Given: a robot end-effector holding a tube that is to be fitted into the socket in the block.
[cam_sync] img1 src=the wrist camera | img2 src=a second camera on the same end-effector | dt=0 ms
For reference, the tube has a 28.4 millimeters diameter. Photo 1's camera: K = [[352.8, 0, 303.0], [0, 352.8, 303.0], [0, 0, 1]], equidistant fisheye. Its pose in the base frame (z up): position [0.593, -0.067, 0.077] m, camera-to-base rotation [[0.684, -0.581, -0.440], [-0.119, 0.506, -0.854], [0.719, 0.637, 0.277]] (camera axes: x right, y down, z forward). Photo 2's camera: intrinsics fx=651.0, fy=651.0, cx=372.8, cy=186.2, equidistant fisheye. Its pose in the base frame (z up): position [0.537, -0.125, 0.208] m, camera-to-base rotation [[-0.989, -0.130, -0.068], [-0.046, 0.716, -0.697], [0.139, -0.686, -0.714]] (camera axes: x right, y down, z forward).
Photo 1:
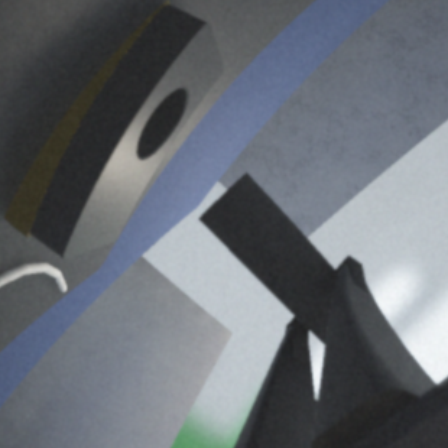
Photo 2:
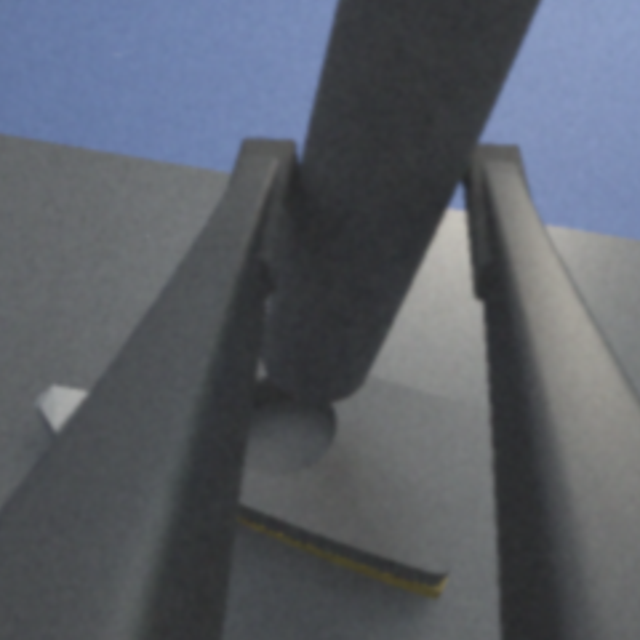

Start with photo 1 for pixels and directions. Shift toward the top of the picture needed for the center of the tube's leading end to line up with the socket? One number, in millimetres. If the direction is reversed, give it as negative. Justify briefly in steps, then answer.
Leading end at (222, 195), socket at (163, 124)
Gap along the axis ≈ 37.3 mm
Pushed straight in, it lands at (152, 150)
Its miss has a component of 28.9 px toward the bottom of the picture
Scale that way ≈ 2.4 px/mm
Offset = 28.9 / 2.4 = 12.0 mm
=> 12.0
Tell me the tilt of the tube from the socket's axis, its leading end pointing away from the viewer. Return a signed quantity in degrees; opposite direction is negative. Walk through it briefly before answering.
If it were straight, the tube would be seen about 84° from end-on
It's seen about 89° from end-on
Its tail end leans 89 - 84 = 5° away from the viewer, so its leading end points toward the viewer
=> -5
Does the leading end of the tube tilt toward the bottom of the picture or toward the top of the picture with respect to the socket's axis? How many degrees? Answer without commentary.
13° up
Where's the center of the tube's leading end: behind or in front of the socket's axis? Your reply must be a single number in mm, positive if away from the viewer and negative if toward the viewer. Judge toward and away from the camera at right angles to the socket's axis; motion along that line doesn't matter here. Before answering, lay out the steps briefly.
Photo 1: leading end at (222, 195), socket at (163, 124)
Photo 2: leading end at (316, 354), socket at (279, 422)
Let g be the gap along the axis, d the offset away from photo 1's camera, and s the offset downward in photo 1
s ≈ 12.1 mm
In photo 1 it looks 37.0 mm out along the axis: 0.94 g + 0.35 d - 0.01 s = 37.0
In photo 2 it looks 13.5 mm across the axis (right is positive): 0.64 d + 0.76 s = 13.5
Solving: g = 37.0 mm, d = 6.7 mm
=> 6.7
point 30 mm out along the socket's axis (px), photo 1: (222, 160)
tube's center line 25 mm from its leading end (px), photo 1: (262, 237)
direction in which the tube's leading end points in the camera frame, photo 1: [-0.65, -0.67, -0.36]
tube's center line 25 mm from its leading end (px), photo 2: (335, 298)
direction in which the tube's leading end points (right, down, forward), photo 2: [-0.24, 0.70, 0.67]
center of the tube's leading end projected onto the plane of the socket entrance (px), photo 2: (324, 419)
